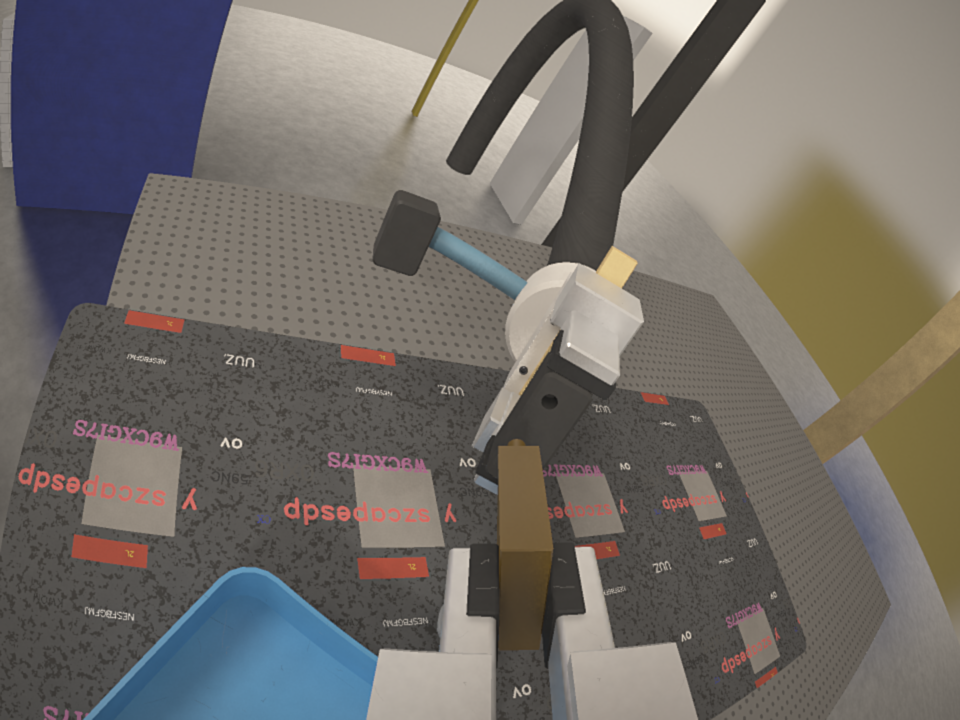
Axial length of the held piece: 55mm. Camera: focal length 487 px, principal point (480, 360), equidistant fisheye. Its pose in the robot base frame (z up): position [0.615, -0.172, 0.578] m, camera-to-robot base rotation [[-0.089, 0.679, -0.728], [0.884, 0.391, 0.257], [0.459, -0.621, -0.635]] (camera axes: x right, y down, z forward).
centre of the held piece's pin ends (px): (515, 479)
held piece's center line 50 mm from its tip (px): (521, 593)
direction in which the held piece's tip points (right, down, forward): [0.02, -0.40, 0.92]

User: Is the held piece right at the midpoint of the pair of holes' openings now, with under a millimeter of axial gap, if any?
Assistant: no
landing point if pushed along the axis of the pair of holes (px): (522, 442)
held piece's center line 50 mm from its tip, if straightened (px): (492, 583)

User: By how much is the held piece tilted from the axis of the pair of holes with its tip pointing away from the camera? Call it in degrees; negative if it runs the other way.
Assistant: -3

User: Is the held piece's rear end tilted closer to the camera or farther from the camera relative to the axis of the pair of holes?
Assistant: farther

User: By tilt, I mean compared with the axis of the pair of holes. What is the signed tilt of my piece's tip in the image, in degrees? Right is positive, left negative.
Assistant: -9°

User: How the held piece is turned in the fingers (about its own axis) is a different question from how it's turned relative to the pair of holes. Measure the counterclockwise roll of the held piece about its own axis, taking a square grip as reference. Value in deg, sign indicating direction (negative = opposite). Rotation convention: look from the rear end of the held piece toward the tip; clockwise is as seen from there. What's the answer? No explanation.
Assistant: 0

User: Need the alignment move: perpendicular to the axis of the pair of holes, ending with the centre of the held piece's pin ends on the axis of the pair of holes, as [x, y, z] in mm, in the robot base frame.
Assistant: [-2.0, -0.1, 5.9]

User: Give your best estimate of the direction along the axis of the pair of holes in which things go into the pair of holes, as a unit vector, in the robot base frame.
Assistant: [-0.91, 0.27, -0.31]

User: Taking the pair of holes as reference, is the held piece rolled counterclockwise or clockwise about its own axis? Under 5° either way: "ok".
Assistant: counterclockwise

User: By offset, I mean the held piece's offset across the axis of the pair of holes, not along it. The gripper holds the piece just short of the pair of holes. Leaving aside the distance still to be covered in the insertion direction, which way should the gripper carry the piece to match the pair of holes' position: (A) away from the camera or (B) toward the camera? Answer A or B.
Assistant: B

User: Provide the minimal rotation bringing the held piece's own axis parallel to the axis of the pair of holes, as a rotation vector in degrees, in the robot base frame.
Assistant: [3, 0, -9]
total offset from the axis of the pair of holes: 6.2 mm
